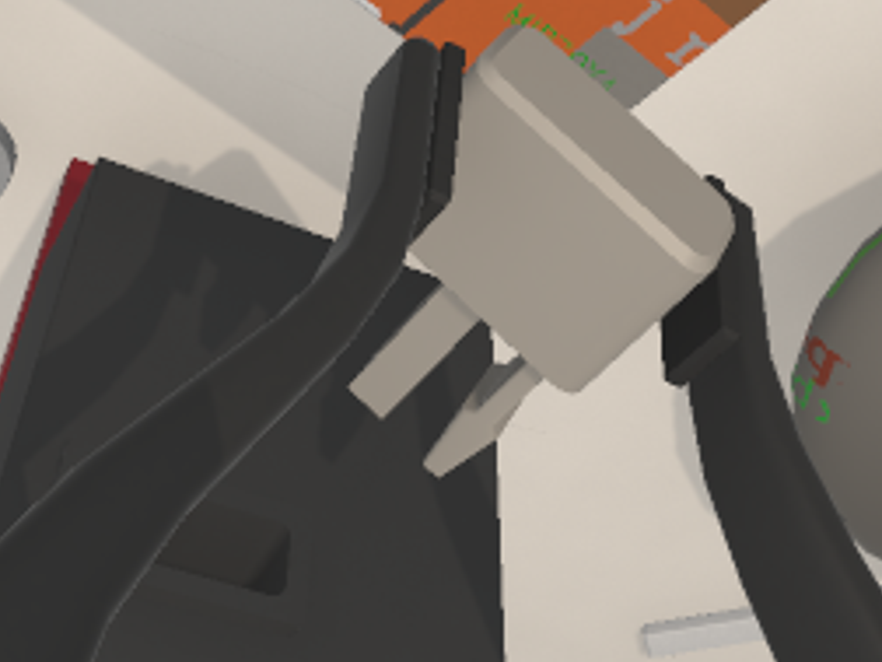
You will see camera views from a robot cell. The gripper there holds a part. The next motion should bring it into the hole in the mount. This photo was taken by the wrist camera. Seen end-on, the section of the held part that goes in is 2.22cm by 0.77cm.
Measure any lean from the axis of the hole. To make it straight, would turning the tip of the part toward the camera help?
Yes

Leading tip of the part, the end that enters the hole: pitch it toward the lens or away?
Toward the lens

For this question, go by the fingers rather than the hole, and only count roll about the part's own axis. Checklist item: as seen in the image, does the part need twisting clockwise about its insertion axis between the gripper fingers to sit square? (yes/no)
No

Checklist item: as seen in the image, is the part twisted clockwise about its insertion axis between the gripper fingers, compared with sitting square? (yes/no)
Yes

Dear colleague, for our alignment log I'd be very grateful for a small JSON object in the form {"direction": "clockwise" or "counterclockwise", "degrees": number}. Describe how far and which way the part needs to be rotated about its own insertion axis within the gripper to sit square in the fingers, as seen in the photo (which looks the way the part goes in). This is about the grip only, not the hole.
{"direction": "counterclockwise", "degrees": 26}

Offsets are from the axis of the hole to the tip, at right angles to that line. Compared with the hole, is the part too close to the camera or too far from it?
Too far

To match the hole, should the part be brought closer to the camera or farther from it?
Closer

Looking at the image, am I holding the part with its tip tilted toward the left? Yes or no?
Yes

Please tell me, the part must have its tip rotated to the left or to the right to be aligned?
To the right.

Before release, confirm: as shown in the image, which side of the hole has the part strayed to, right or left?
Right

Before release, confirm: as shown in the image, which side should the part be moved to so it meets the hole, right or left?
Left

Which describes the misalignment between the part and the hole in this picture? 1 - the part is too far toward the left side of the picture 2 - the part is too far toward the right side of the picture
2

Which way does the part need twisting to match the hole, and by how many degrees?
Counterclockwise, 27°

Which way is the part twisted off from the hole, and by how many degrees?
Clockwise, 27°

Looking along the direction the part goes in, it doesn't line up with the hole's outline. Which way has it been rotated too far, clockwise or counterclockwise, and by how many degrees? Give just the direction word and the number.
clockwise 27
